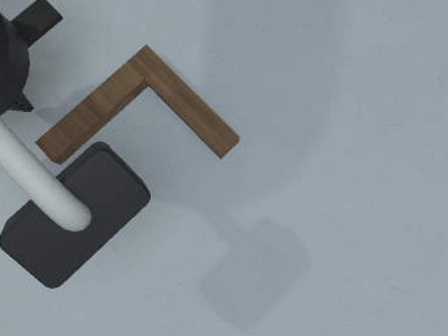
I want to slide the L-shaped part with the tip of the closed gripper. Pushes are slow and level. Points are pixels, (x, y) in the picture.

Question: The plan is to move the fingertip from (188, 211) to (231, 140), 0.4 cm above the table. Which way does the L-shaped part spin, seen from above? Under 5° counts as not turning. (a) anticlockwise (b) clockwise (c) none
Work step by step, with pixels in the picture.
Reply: In the picture, it goes mostly up.
The center of mass is at (141, 107).
The push's line passes right of the center of mass.
Pushing up, right of the center of mass, turns it counterclockwise.
Answer: a
